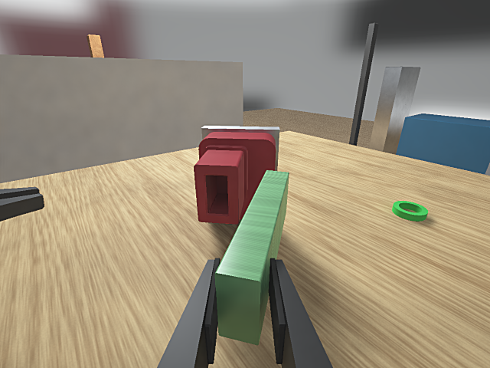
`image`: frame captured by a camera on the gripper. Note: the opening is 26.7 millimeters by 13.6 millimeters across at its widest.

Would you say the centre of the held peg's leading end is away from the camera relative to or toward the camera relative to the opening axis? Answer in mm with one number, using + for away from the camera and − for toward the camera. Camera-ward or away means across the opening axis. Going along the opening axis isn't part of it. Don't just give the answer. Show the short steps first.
Tip at (276, 192), opening at (216, 196)
Gap along the axis ≈ 3.2 mm
Pushed straight in, it lands at (276, 189)
Its miss has a component of 19.2 px toward the camera
Scale that way ≈ 1.47 px/mm
Offset = 19.2 / 1.47 = 13.1 mm
Answer: -13.1

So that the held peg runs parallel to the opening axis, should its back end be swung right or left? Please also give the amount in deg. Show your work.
Tip at (276, 192)
50 mm back along its center line: (259, 243)
If it were straight, that would be at (277, 245)
The difference has a component of 17.7 px left
At about 2.45 px/mm, that's 17.7 / 2.45 = 7.2 mm
Its back end leans asin(7.2 / 50) = 8° that way, so its tip points right
Answer: Right, 8 degrees

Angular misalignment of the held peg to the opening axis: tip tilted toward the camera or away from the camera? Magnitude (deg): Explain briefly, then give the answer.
Tip at (276, 192)
50 mm back along its center line: (259, 243)
If it were straight, that would be at (277, 245)
The difference has a component of 3.2 px away from the camera
At about 2.02 px/mm, that's 3.2 / 2.02 = 1.6 mm
Its back end leans asin(1.6 / 50) = 2° that way, so its tip points toward the camera
Answer: Toward, 2 degrees

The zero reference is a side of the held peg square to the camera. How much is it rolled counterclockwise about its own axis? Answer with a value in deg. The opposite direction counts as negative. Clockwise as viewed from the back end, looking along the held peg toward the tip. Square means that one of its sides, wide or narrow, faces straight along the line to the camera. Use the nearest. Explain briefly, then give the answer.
Across its tip, its midline runs from (265, 190) to (287, 193)
Square to the camera, that would run from (265, 188) to (287, 195)
So it's rolled about 13° counterclockwise
Answer: 13

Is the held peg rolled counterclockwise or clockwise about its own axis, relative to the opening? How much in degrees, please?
0 degrees
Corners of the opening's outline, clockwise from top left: (204, 175), (227, 176), (228, 215), (207, 214)
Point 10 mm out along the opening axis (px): (213, 203)
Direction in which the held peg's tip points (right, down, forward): [0.25, -0.39, 0.89]
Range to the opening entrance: 15.7 cm
